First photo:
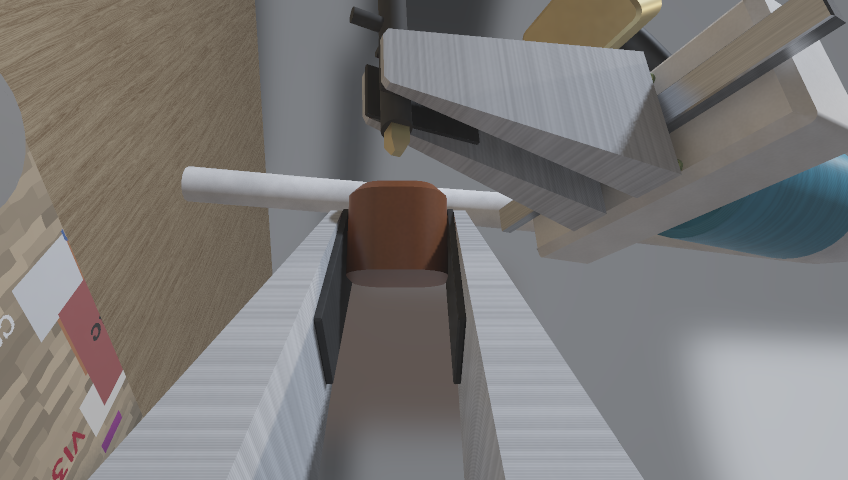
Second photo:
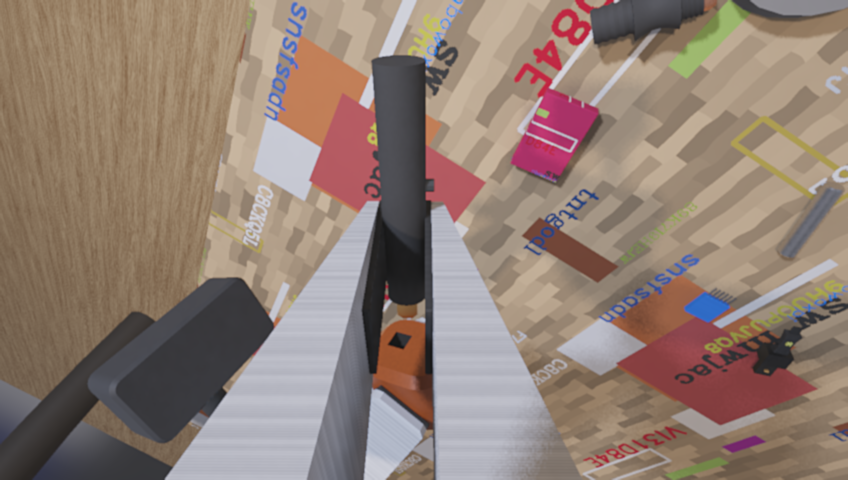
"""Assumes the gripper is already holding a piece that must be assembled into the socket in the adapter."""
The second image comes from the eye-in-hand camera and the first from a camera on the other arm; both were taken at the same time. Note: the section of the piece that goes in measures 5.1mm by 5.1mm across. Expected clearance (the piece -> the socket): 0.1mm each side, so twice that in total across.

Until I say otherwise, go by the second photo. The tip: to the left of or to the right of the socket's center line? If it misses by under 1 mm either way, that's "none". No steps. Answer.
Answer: right

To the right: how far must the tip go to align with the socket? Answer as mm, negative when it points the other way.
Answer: -3.9

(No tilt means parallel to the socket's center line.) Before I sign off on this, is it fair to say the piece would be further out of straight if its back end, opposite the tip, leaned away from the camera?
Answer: No

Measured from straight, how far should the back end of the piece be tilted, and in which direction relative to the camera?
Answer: 3°, away from the camera

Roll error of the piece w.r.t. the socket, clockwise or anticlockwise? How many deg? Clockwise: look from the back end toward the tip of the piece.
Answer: anticlockwise, 26 degrees

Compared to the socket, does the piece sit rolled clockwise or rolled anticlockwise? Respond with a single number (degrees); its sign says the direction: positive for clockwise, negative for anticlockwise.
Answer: -26

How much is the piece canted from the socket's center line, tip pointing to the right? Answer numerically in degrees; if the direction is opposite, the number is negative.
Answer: -8

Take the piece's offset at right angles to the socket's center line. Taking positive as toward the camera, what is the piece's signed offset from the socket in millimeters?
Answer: +3.4 mm
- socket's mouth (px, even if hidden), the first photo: [394, 190]
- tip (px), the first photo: [397, 153]
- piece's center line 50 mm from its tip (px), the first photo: [392, 10]
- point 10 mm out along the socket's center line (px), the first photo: [395, 151]
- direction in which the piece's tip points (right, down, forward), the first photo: [0.05, 0.93, -0.37]
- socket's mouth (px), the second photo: [399, 340]
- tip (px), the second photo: [407, 315]
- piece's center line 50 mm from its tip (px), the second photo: [401, 134]
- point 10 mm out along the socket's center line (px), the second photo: [393, 315]
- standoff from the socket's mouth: 11.9 mm
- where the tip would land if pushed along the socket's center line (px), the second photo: [415, 345]
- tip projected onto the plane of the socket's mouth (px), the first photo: [396, 197]

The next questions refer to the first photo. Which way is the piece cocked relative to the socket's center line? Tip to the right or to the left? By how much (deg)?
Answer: right, 2 degrees

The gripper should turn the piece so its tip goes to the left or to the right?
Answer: So the tip goes to the left.

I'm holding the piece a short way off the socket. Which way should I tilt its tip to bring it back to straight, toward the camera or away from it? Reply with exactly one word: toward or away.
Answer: away

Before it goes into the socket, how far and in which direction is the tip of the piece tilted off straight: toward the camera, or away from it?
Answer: 8° toward the camera
